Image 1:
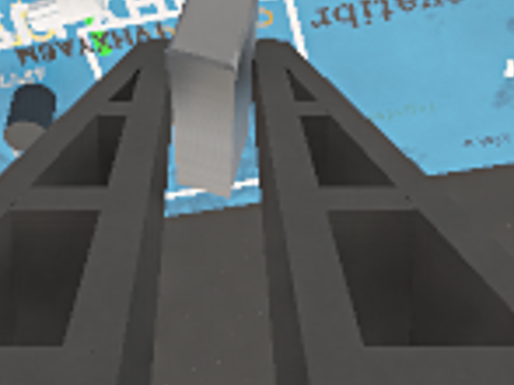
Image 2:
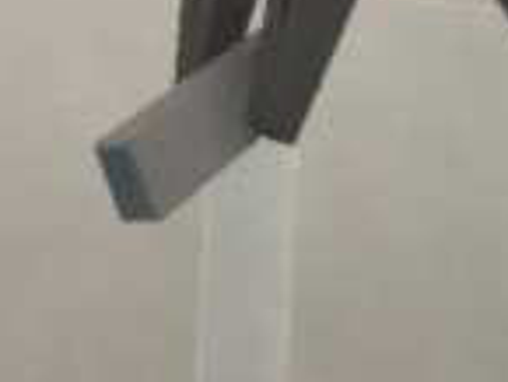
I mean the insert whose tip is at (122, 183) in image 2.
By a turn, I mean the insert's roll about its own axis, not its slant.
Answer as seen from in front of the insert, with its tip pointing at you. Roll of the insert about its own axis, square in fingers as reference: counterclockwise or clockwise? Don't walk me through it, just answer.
Counterclockwise
